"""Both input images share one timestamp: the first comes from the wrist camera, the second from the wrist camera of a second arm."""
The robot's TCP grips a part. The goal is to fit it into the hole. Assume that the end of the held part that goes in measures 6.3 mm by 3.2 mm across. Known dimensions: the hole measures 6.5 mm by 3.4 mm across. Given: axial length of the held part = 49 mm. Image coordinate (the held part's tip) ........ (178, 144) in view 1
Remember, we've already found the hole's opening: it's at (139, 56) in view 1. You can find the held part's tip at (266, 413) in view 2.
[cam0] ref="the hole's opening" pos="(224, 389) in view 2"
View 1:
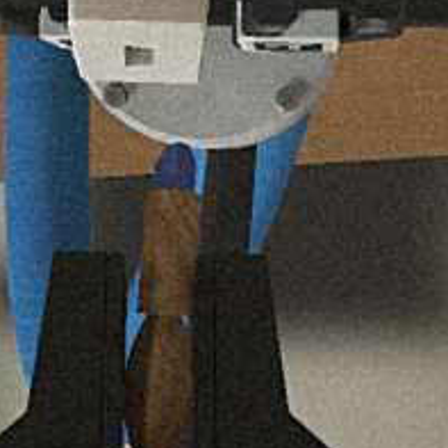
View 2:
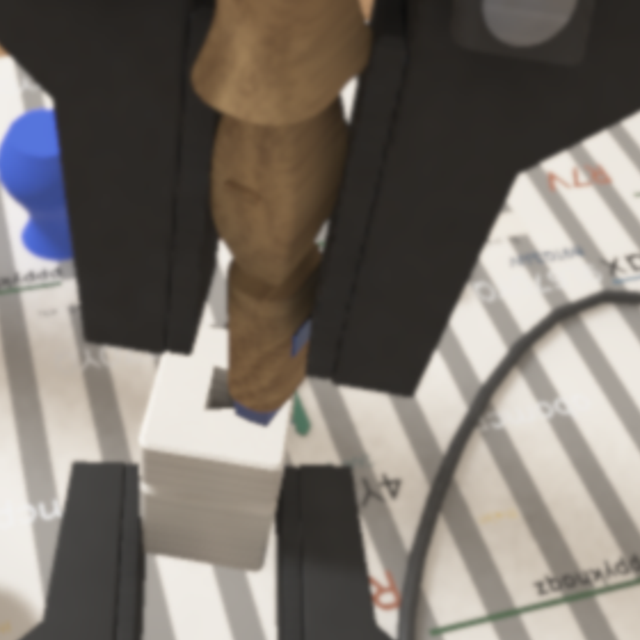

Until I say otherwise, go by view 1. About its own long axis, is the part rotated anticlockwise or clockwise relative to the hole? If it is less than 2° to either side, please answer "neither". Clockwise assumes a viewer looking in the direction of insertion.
clockwise
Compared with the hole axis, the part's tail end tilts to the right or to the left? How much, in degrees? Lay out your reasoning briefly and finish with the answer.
Tip at (178, 144)
30 mm back along its center line: (158, 387)
If it were straight, that would be at (173, 389)
The difference has a component of 14.4 px to the left
At about 8.32 px/mm, that's 14.4 / 8.32 = 1.7 mm
Its tail end leans asin(1.7 / 30) = 3° that way, so its tip points to the right
So: left, 3°
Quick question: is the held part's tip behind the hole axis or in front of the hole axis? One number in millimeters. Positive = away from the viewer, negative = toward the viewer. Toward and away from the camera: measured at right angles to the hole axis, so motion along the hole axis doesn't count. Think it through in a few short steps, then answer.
View 1: tip at (178, 144), hole at (139, 56)
View 2: tip at (266, 413), hole at (224, 389)
Let g be the gap along the axis, d the offset away from view 1's camera, and s the offset to the right in view 1
s ≈ 5.0 mm
In view 1 it looks 10.7 mm out along the axis: 0.93 g + 0.37 d - 0.01 s = 10.7
In view 2 it looks -1.9 mm out along the axis: 0.64 g - 0.77 d - 0.07 s = -1.9
Solving: g = 8.1 mm, d = 8.7 mm
So: 8.7
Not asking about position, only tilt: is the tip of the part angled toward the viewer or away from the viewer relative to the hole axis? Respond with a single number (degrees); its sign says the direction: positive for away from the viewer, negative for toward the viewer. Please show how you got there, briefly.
If it were straight, the part would be seen about 74° from end-on
It's seen about 80° from end-on
Its tail end leans 80 - 74 = 6° away from the viewer, so its tip points toward the viewer
So: -6
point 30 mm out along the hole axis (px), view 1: (131, 312)
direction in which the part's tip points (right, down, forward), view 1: [0.08, -0.99, 0.12]
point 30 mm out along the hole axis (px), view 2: (247, 159)
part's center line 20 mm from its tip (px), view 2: (273, 273)
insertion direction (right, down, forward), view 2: [-0.07, 0.62, 0.78]
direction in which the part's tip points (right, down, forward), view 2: [0.01, 0.55, 0.84]
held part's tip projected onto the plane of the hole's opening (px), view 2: (258, 462)
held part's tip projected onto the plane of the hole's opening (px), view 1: (179, 83)
